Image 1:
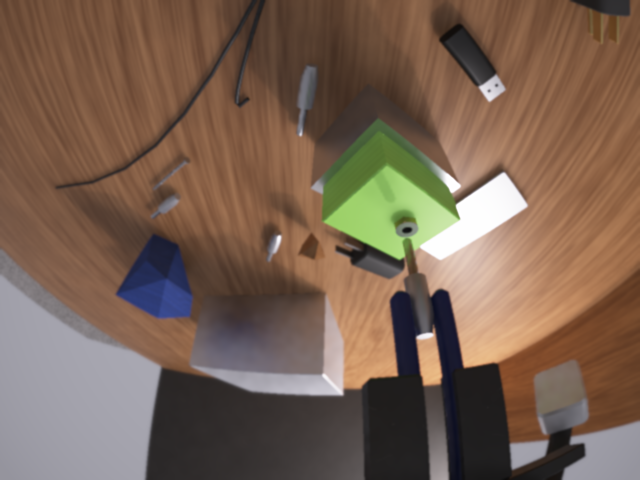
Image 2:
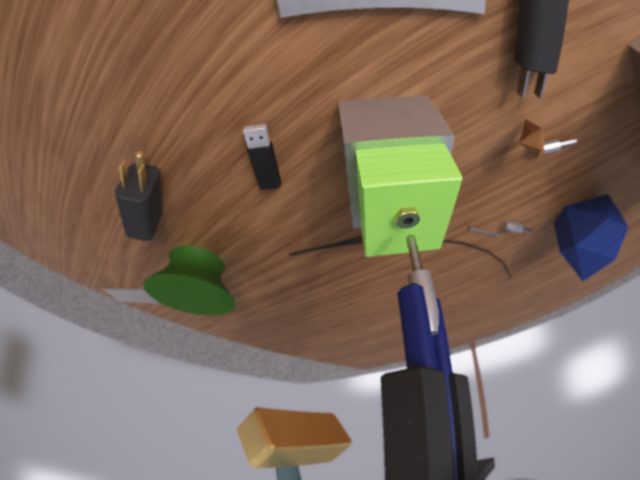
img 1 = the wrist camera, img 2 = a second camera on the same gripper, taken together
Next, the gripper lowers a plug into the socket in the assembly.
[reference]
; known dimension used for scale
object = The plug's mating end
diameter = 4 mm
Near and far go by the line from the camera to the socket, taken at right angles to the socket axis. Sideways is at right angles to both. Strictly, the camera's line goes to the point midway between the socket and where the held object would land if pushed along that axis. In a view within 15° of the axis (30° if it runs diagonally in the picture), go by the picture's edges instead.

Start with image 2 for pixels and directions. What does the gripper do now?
Shift the plug 0.8 mm right and 1.9 mm closer to the camera. Then slide it straight in.
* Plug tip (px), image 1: (406, 239)
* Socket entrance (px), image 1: (407, 230)
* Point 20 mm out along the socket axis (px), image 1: (414, 270)
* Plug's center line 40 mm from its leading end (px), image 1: (424, 335)
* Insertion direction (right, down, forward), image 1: [0.03, -0.80, 0.60]
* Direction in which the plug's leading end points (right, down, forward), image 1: [0.00, -0.80, 0.60]
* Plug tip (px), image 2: (410, 236)
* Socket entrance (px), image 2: (408, 221)
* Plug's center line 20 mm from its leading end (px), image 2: (419, 280)
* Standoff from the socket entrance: 6.3 mm
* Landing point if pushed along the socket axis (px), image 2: (407, 224)
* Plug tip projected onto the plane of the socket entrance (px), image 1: (404, 227)
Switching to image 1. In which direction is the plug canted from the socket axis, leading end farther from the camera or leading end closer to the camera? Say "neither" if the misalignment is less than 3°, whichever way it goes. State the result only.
neither
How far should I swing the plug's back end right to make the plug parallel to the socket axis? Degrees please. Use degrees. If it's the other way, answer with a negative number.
-2
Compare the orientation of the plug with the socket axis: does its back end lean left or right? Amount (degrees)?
Right, 2°
